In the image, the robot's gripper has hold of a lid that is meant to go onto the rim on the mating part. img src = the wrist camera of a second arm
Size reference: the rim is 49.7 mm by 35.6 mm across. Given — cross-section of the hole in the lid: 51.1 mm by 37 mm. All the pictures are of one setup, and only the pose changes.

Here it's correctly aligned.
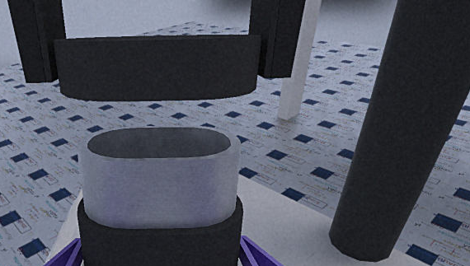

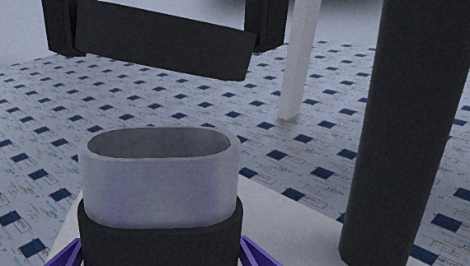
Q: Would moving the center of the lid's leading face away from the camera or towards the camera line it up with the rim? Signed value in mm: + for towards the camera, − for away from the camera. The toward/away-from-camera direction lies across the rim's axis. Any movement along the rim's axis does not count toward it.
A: 16.3
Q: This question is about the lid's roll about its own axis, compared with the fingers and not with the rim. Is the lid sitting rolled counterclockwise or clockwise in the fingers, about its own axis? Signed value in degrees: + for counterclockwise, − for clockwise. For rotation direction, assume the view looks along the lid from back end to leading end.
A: 0
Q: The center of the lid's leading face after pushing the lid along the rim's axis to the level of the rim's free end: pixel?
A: [161, 126]
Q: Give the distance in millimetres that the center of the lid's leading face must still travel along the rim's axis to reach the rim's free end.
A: 21.2 mm

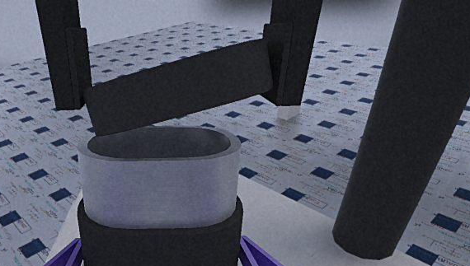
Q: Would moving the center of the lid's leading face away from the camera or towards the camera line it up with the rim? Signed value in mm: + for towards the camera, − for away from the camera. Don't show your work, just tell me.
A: 4.1
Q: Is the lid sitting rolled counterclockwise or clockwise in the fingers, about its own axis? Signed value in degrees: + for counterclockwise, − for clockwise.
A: -1
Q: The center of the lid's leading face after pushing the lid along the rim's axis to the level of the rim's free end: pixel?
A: [181, 136]
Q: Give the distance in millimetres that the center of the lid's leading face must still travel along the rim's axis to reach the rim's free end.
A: 7.9 mm

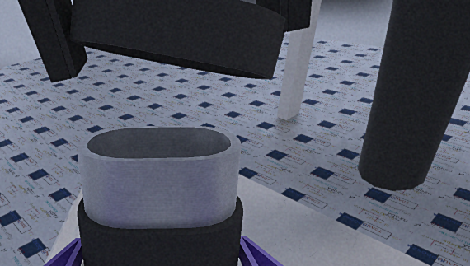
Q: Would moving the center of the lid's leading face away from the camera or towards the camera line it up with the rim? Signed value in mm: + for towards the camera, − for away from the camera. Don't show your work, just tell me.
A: -1.6
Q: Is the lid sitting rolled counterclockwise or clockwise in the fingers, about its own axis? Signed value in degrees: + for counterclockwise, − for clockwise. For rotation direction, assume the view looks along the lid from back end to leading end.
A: 3
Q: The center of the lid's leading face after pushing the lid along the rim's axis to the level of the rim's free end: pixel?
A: [171, 142]
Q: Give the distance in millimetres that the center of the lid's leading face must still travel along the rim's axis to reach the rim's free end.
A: 23.0 mm

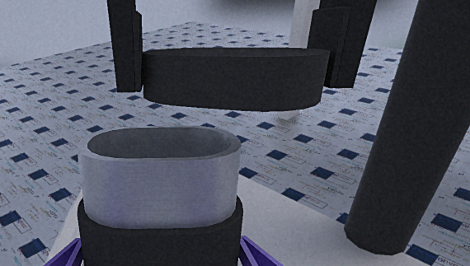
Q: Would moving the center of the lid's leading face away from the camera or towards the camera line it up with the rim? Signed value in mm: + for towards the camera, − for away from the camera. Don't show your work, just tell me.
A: 11.9
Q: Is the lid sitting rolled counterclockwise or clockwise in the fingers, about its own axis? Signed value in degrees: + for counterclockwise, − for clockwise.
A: -25
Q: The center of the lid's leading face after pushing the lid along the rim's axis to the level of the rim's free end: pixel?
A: [224, 130]
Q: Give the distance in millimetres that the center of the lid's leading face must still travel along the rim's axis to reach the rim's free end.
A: 11.4 mm

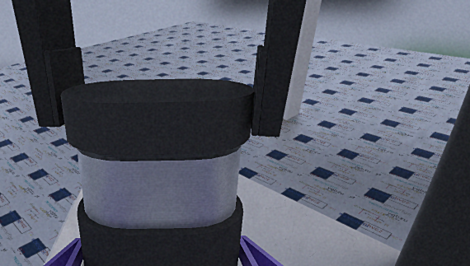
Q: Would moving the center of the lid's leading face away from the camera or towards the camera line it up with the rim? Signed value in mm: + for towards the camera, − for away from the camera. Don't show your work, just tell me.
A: 0.4
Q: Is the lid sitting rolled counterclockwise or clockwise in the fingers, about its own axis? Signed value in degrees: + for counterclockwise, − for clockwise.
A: 13
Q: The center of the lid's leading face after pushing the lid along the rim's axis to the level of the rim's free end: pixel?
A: [158, 140]
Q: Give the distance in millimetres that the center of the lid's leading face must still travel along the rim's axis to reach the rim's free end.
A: 2.3 mm

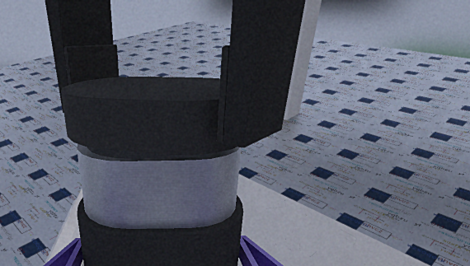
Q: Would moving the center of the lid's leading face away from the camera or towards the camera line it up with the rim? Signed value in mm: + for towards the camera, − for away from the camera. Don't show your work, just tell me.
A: 0.0
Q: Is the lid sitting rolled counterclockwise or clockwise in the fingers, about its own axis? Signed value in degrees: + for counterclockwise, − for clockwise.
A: 24
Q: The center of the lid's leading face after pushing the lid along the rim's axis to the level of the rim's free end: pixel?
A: [157, 140]
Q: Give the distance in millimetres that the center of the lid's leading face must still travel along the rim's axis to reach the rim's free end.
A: 3.0 mm

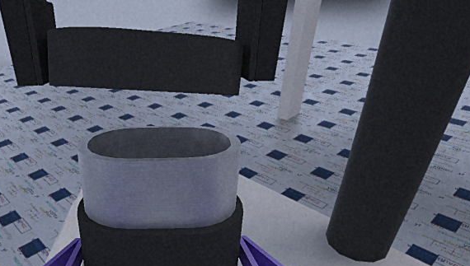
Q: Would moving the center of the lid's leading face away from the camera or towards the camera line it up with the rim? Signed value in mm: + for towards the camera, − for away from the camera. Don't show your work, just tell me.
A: 2.4
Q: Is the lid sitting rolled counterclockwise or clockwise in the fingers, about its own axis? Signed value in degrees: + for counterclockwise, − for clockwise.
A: 9
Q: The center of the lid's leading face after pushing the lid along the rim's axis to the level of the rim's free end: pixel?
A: [146, 138]
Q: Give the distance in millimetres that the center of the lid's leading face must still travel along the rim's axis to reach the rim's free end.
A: 14.7 mm
